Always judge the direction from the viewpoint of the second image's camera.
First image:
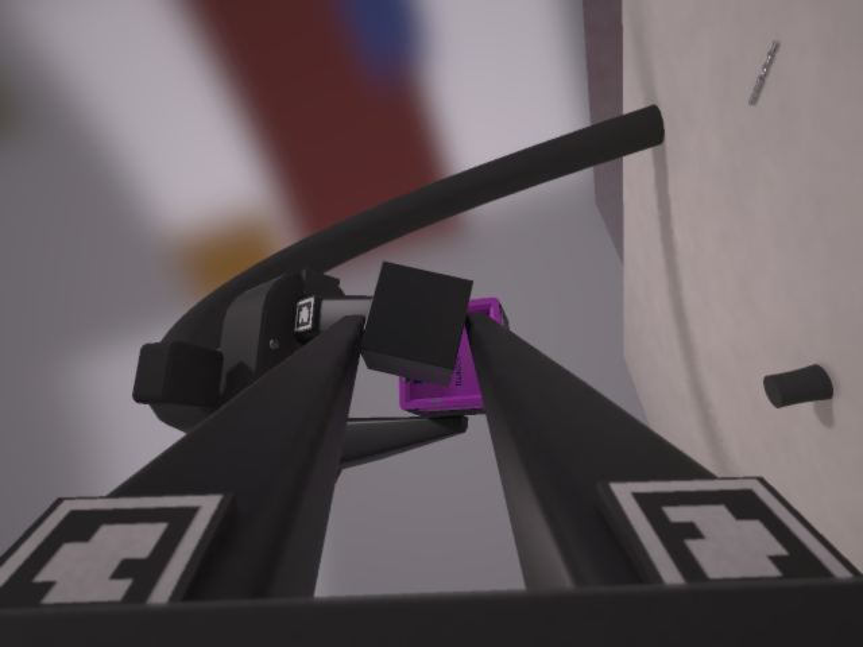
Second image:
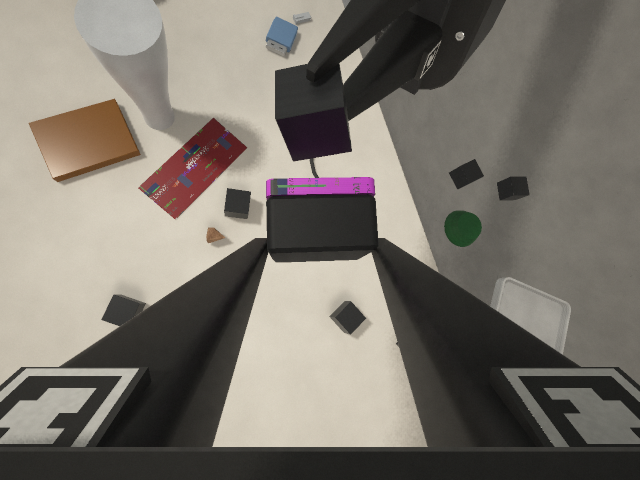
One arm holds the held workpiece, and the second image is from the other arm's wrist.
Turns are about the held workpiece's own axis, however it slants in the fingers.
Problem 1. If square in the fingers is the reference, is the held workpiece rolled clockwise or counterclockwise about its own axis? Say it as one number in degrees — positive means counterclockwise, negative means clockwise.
14
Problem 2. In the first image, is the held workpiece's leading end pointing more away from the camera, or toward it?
Away
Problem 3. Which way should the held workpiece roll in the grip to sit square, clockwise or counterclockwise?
Clockwise
